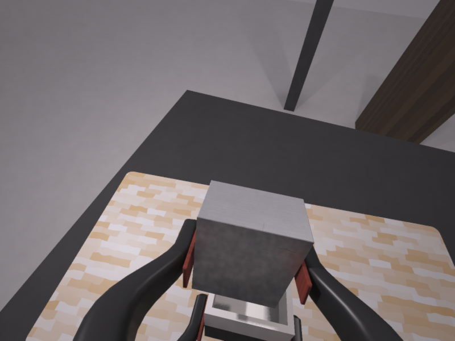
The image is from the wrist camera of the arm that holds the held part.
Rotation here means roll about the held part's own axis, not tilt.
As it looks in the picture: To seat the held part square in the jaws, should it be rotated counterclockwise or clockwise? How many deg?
Counterclockwise, 3.3°
